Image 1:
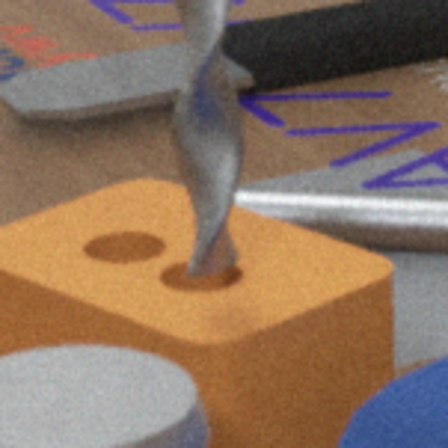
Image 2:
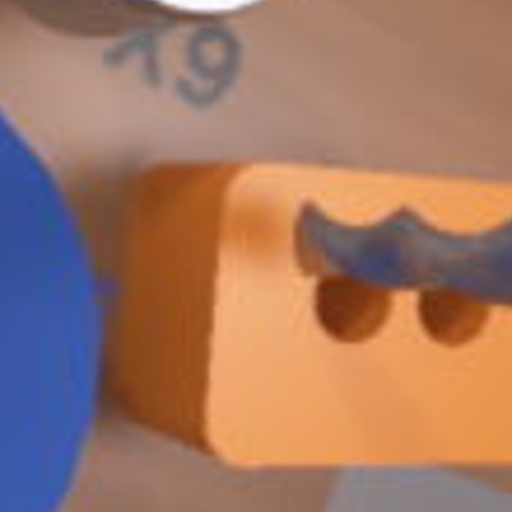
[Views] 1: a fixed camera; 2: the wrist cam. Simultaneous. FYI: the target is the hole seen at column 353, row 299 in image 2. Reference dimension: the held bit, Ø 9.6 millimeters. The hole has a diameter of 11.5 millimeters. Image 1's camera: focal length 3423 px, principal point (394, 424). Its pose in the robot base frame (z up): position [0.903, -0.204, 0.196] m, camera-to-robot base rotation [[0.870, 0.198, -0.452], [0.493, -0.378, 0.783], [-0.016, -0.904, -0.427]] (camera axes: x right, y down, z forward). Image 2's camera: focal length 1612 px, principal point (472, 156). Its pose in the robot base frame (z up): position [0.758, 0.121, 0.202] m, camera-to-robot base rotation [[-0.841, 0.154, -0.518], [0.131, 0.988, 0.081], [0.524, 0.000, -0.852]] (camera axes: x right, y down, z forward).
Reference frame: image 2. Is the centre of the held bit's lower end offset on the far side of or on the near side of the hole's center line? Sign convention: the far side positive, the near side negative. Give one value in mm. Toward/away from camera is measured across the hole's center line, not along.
-10.8
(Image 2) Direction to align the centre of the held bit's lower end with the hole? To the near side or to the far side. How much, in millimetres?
Far side, 10.8 mm
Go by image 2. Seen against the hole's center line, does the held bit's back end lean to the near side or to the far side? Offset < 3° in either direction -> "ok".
ok
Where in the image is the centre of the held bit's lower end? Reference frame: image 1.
(212, 265)
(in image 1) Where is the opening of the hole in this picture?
(201, 275)
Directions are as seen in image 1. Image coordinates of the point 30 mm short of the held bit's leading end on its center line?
(203, 48)
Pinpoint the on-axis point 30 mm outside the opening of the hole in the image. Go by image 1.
(192, 65)
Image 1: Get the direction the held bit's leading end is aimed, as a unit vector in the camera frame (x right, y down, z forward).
[0.02, 0.90, 0.43]
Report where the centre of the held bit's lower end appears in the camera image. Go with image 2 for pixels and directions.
(308, 238)
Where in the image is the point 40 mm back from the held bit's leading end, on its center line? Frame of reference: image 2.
(481, 255)
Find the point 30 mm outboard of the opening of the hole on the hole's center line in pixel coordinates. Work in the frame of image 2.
(475, 319)
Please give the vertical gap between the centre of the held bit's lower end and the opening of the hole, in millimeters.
6.6 mm
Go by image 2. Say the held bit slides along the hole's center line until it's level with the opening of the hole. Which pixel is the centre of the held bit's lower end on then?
(285, 236)
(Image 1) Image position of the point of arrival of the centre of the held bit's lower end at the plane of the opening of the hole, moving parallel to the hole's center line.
(214, 311)
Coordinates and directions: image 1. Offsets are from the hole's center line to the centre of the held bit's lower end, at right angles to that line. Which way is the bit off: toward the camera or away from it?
Toward the camera, 12.6 mm.
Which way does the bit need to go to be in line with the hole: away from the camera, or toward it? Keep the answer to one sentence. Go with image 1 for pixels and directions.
It needs to go away from the camera.
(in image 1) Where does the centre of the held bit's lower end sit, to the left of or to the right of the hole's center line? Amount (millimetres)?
Right, 1.6 mm
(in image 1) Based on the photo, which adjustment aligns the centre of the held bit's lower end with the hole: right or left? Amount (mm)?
Left, 1.6 mm
